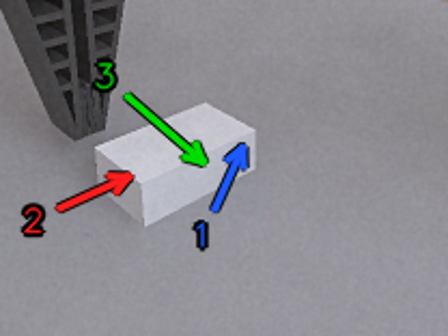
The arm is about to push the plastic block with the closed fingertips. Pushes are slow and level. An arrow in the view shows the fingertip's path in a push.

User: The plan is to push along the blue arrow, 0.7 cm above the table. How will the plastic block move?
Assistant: It slides, and turns counterclockwise by about 20° (seen from above).
